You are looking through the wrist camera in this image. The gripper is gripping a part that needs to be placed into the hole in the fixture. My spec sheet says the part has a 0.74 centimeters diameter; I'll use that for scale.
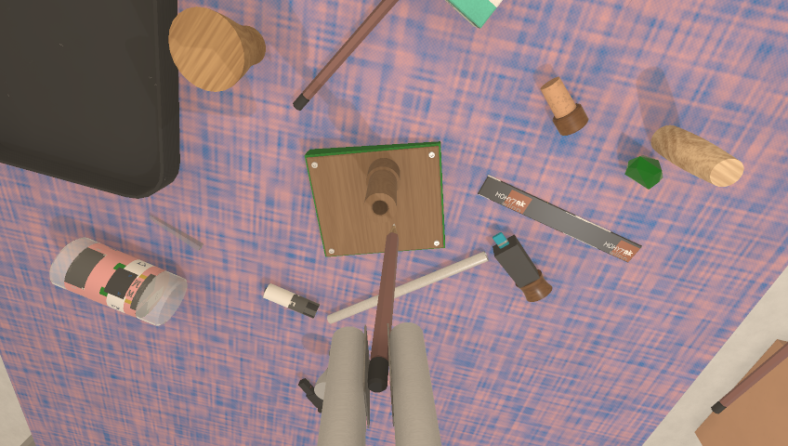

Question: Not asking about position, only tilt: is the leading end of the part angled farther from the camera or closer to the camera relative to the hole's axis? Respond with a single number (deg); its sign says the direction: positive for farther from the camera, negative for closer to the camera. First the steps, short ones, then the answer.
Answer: If it were straight, the part would be seen about 27° from end-on
It's seen about 30° from end-on
Its rear end leans 30 - 27 = 3° farther from the camera, so its leading end points closer to the camera
Final answer: -3
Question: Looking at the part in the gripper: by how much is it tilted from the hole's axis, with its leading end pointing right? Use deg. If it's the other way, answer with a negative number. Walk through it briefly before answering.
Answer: Leading end at (394, 224)
50 mm back along its center line: (388, 274)
If it were straight, that would be at (392, 269)
The difference has a component of 3.2 px left
At about 2.03 px/mm, that's 3.2 / 2.03 = 1.6 mm
Its rear end leans asin(1.6 / 50) = 2° that way, so its leading end points right
Final answer: +2
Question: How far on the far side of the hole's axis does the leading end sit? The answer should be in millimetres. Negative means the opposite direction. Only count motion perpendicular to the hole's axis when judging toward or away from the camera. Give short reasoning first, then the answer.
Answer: Leading end at (394, 224), hole at (380, 208)
Gap along the axis ≈ 3.9 mm
Pushed straight in, it lands at (394, 221)
Its miss has a component of 11.8 px farther from the camera
Scale that way ≈ 1.49 px/mm
Offset = 11.8 / 1.49 = 7.9 mm
Final answer: +7.9
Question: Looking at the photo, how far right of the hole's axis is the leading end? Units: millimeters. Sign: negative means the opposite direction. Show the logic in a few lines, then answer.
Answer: Leading end at (394, 224), hole at (380, 208)
Gap along the axis ≈ 3.9 mm
Pushed straight in, it lands at (394, 221)
Its miss has a component of 15.3 px right
Scale that way ≈ 1.65 px/mm
Offset = 15.3 / 1.65 = 9.3 mm
Final answer: +9.3
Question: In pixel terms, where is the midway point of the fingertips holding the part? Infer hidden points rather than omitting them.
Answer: (378, 345)
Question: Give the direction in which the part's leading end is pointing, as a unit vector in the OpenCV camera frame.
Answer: [0.04, -0.51, 0.86]
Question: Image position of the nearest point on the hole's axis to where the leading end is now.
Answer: (379, 211)
